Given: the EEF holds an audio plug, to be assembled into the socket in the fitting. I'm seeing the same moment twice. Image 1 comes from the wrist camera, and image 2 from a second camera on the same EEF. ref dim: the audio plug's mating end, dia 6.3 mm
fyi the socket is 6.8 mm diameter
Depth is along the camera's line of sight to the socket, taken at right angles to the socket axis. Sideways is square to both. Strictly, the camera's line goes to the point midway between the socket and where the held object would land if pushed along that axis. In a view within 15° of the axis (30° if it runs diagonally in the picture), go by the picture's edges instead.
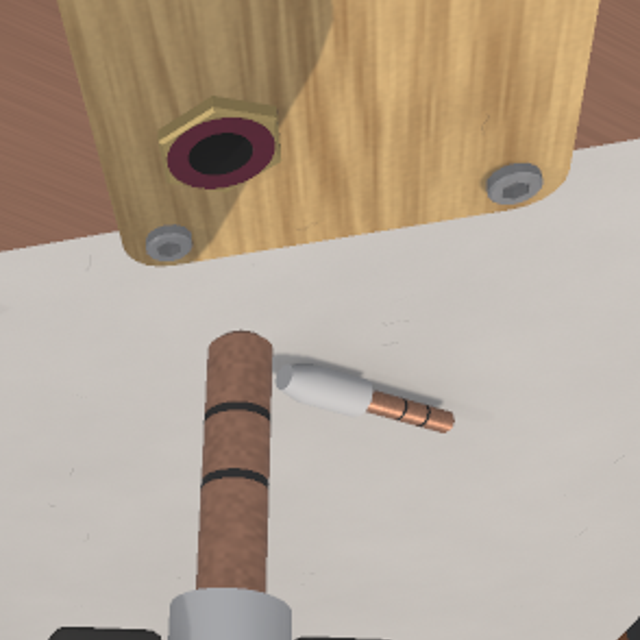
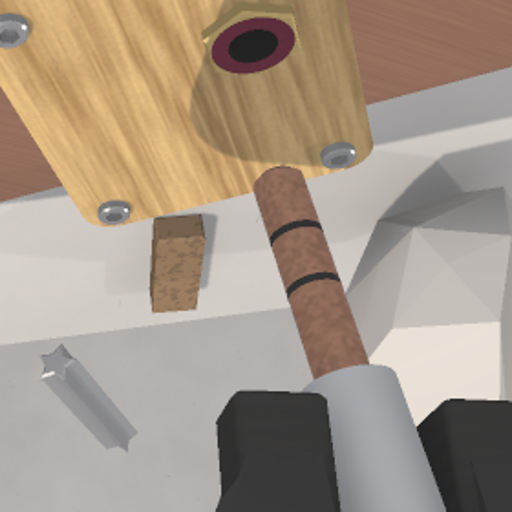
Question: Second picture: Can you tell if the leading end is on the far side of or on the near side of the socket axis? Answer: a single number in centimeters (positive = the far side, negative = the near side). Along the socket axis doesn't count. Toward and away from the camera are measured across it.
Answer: -0.23

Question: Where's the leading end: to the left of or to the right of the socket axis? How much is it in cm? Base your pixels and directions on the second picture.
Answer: left, 0.04 cm

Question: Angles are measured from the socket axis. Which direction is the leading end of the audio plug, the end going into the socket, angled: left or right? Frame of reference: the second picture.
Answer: left

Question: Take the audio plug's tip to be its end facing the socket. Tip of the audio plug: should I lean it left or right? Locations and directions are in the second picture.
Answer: Right.
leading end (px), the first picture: (240, 342)
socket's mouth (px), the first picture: (220, 154)
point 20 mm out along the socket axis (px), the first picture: (233, 302)
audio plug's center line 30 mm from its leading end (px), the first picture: (229, 609)
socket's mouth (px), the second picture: (252, 46)
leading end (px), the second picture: (276, 176)
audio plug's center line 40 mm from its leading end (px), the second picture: (374, 470)
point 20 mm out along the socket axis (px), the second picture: (277, 164)
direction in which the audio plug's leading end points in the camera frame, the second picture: [-0.13, -0.84, 0.53]
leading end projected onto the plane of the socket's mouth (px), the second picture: (247, 36)
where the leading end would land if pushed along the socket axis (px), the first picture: (225, 167)

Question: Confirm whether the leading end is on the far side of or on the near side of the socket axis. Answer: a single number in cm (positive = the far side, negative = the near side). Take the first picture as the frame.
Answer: 0.24
